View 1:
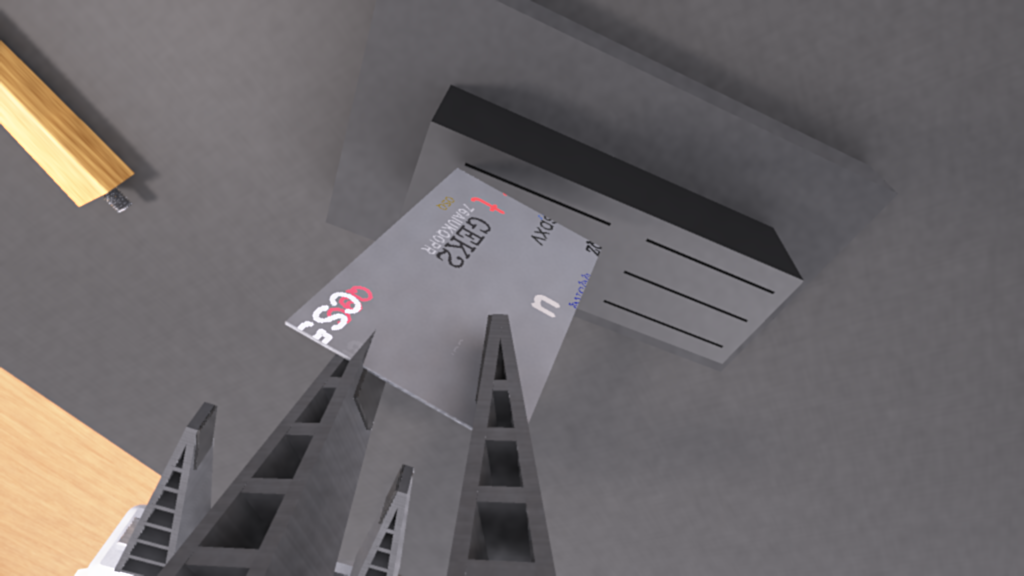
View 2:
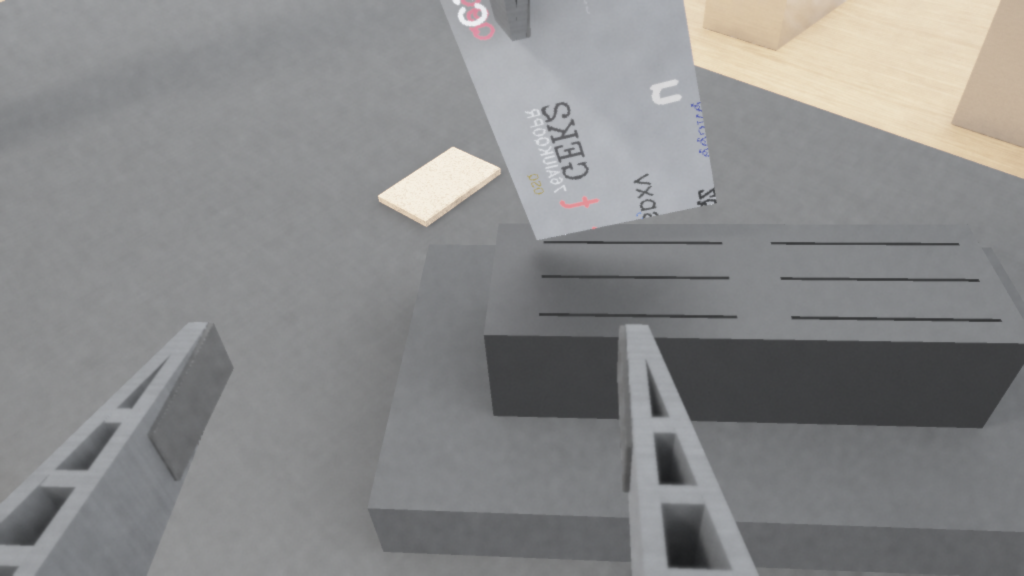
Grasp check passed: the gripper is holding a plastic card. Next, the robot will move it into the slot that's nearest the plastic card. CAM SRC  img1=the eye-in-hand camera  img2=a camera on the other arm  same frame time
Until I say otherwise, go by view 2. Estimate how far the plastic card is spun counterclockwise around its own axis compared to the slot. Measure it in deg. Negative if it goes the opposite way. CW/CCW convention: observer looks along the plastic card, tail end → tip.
1

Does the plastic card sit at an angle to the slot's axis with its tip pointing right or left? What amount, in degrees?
14 degrees right

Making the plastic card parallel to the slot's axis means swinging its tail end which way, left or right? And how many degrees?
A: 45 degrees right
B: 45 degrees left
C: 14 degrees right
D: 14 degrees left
C

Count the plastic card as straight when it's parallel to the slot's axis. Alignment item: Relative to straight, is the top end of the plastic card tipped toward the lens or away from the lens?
The top end is tipped 4° toward the lens.

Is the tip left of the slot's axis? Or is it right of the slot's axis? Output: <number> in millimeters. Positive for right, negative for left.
-2.8

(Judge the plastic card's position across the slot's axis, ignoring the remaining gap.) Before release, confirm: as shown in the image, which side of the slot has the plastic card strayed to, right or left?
Left

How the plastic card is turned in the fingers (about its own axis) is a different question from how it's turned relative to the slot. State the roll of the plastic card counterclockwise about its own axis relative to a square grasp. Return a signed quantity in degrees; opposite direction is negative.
-25

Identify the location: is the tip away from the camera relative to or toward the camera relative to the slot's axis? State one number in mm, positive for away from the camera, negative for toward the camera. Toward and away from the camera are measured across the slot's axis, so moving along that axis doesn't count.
-1.5

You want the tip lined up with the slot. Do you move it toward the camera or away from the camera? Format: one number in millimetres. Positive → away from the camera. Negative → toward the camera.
1.5
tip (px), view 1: [528, 208]
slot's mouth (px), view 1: [539, 195]
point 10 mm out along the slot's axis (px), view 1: [538, 209]
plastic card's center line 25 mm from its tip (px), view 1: [502, 244]
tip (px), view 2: [624, 221]
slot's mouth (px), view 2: [632, 242]
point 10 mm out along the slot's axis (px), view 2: [633, 217]
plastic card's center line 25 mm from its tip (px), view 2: [605, 155]
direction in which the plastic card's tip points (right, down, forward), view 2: [0.31, 0.66, 0.68]
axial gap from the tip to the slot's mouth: 9.2 mm
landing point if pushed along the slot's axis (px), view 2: [622, 245]
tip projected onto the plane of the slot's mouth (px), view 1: [530, 194]

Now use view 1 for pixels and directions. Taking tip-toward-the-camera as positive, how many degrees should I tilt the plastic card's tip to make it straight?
2 degrees
